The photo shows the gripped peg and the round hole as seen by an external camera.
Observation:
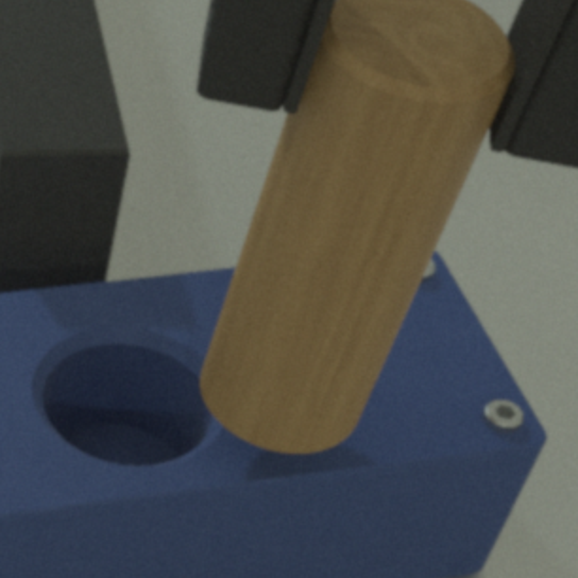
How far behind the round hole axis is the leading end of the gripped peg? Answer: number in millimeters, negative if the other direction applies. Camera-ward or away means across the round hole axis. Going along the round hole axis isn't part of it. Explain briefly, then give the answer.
Tip at [277, 399], round hole at [129, 394]
Gap along the axis ≈ 6.7 mm
Pushed straight in, it lands at [267, 433]
Its miss has a component of 5.5 px toward the viewer
Scale that way ≈ 5.07 px/mm
Offset = 5.5 / 5.07 = 1.1 mm
So: -1.1

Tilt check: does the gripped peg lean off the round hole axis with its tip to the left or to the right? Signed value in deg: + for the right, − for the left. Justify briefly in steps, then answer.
Tip at [277, 399]
50 mm back along its center line: [397, 90]
If it were straight, that would be at [376, 86]
The difference has a component of 21.5 px to the right
At about 9.07 px/mm, that's 21.5 / 9.07 = 2.4 mm
Its upper end leans asin(2.4 / 50) = 3° that way, so its tip points to the left
So: -3
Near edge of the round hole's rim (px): [111, 454]
